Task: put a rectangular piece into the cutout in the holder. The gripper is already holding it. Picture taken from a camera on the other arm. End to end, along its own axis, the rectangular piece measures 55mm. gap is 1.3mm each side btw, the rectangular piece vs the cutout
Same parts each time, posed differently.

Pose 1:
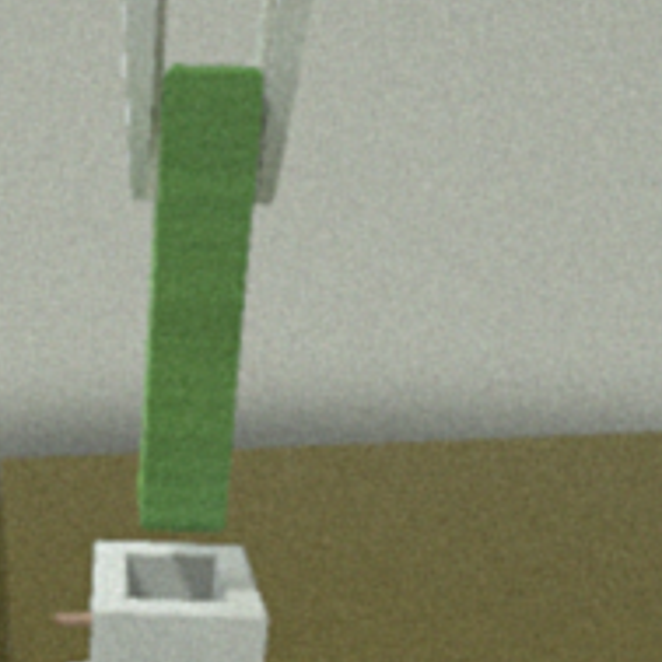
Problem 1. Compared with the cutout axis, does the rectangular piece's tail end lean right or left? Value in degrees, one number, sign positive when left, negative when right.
0
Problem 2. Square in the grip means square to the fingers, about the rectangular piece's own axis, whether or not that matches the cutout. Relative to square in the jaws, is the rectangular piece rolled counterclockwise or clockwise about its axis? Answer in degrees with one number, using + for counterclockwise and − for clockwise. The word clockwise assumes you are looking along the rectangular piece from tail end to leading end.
0
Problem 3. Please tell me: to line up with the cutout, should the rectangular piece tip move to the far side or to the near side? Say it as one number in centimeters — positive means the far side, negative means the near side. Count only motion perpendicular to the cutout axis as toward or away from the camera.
0.00
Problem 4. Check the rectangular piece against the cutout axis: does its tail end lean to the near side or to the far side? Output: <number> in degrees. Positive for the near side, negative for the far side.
0
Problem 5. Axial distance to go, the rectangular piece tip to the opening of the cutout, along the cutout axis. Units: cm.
0.90 cm

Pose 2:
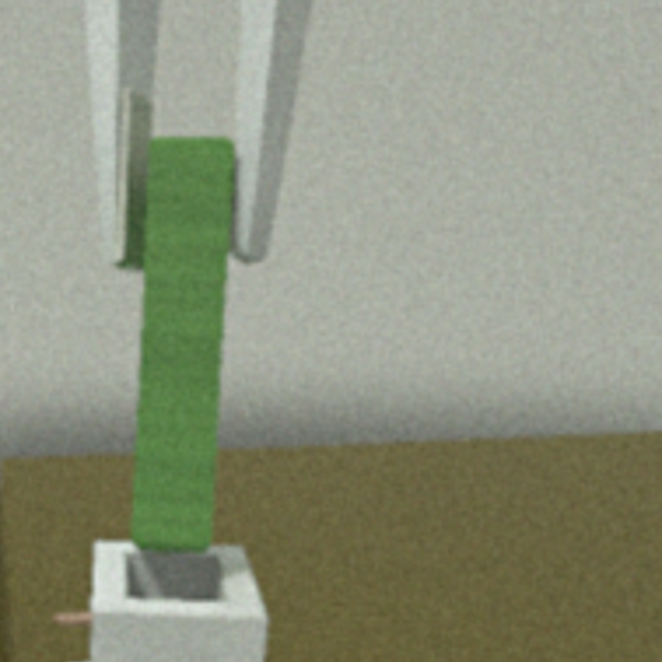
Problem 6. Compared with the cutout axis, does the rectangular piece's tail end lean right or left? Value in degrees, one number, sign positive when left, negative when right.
+1
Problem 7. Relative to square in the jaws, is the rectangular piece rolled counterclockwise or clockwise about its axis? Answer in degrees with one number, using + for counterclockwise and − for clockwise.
+27
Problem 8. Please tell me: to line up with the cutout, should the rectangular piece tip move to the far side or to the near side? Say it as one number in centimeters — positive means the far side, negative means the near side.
-0.61
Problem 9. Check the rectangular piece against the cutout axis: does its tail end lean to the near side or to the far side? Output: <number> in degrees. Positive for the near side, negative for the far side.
-14
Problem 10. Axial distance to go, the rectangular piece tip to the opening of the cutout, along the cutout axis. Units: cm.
0.22 cm

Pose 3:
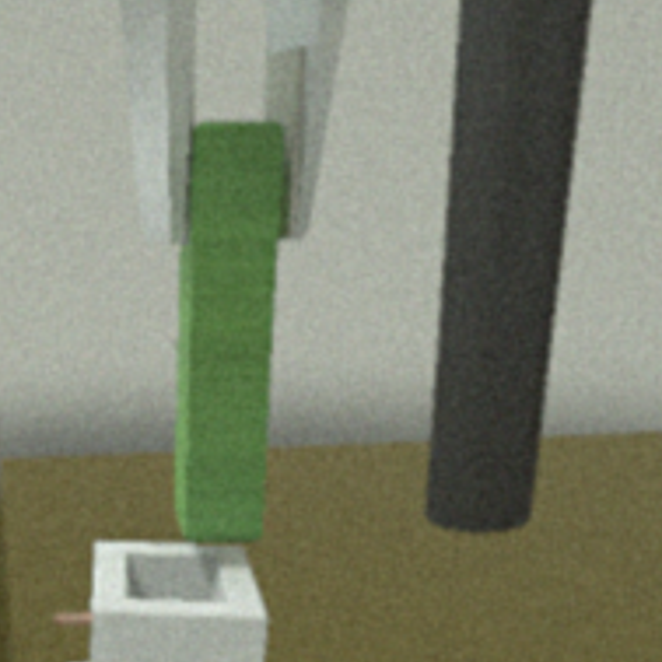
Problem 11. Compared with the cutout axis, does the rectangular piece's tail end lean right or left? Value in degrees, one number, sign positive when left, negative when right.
+3
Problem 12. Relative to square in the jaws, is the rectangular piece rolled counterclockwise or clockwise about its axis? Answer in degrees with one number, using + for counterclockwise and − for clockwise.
-26
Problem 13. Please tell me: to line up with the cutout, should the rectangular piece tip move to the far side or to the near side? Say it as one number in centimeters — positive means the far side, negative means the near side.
-1.21
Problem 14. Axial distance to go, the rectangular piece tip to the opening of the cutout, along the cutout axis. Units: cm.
0.41 cm

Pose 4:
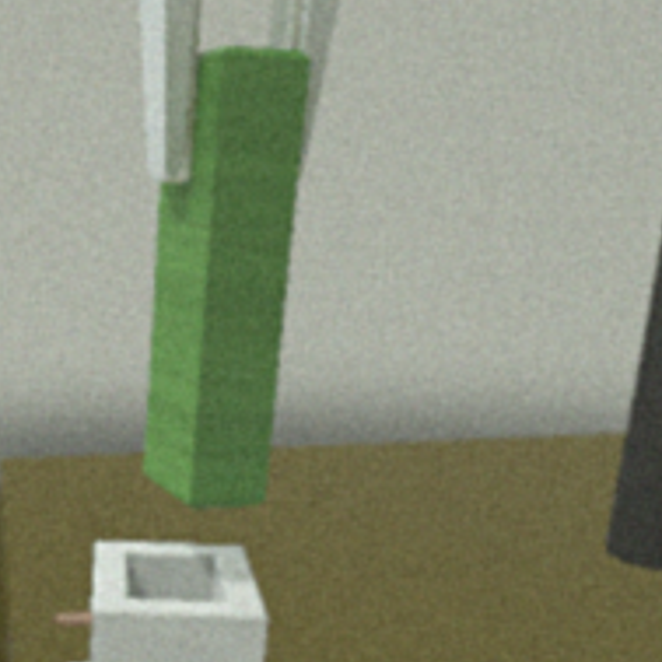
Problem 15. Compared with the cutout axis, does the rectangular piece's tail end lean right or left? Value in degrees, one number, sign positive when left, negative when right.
0
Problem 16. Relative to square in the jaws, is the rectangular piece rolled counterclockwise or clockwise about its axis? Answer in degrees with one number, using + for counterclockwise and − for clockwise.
+3
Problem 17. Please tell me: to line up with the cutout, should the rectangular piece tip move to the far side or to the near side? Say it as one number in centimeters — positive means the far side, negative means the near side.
-0.42
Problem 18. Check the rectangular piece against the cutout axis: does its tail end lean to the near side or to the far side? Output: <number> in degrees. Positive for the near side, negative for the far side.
0
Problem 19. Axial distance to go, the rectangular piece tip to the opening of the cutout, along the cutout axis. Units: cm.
1.13 cm

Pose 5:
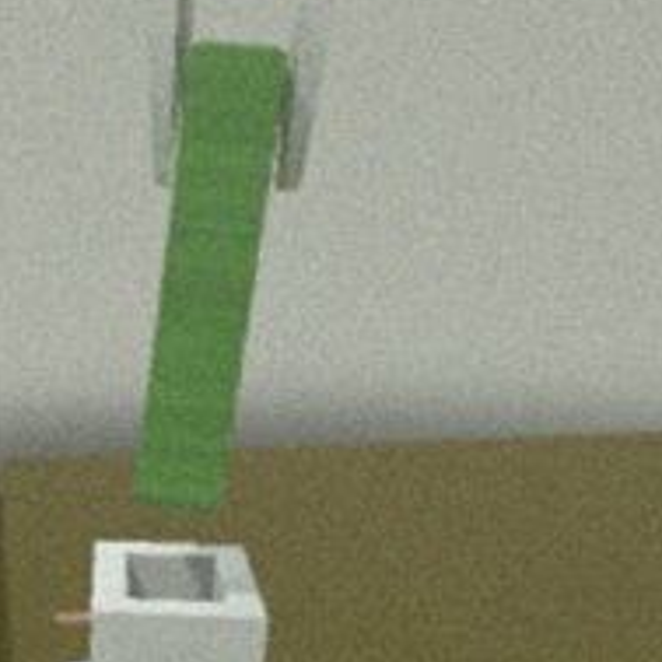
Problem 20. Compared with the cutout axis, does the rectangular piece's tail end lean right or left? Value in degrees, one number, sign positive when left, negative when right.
-4
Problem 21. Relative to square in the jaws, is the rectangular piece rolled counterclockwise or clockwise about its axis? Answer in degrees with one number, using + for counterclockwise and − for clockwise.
0
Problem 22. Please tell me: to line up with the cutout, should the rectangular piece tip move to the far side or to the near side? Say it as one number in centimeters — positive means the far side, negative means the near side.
+0.24
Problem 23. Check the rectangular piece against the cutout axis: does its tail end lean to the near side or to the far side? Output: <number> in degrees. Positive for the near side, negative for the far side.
-9
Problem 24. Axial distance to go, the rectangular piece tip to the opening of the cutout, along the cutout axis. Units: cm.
1.13 cm

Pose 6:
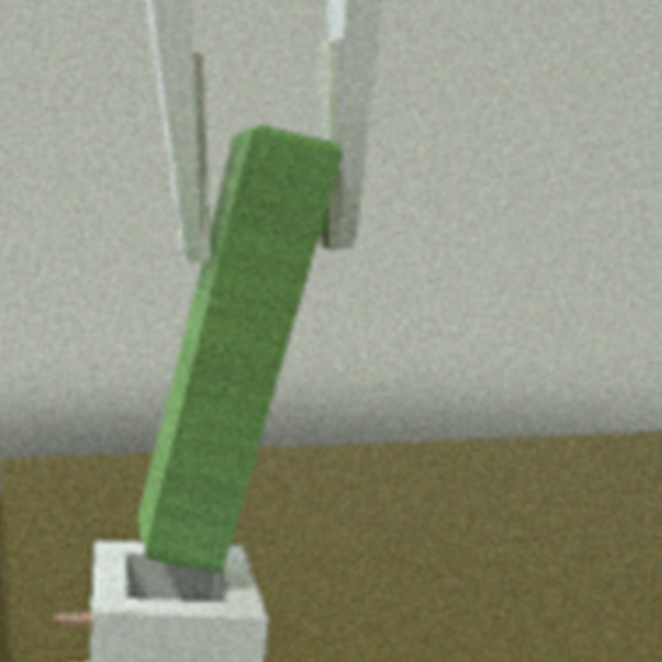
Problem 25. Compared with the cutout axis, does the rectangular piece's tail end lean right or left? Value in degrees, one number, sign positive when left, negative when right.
-11
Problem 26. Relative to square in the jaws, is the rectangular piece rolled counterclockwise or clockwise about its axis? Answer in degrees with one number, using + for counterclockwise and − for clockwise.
+1
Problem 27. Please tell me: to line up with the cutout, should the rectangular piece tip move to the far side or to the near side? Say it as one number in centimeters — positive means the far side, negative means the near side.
-0.21
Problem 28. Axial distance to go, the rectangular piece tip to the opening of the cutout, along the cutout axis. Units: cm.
0.34 cm

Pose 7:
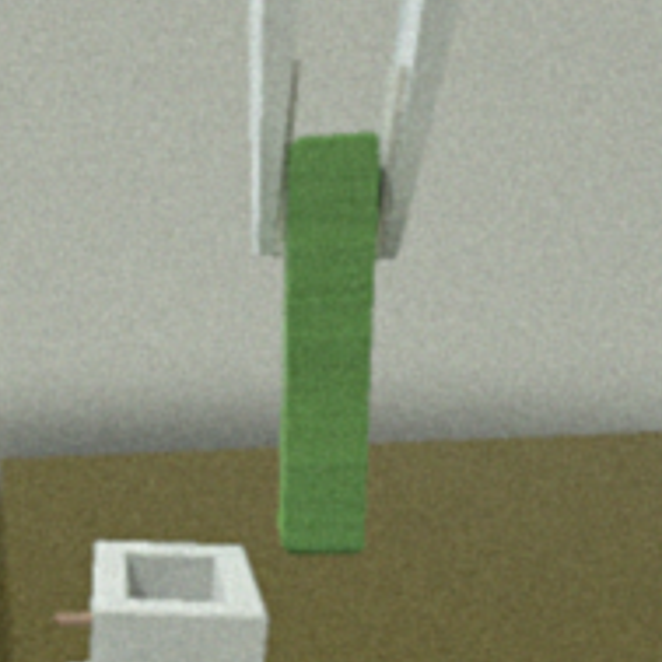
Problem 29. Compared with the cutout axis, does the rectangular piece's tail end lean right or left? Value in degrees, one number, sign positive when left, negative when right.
+5
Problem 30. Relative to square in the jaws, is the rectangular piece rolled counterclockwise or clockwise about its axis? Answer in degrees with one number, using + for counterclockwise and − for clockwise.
-7
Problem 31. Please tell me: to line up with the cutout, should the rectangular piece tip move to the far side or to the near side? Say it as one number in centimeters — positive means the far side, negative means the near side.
-1.20
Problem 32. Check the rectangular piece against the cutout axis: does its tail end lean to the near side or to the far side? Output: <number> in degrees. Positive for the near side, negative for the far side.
-6
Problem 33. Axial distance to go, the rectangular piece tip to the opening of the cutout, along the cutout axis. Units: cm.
0.28 cm
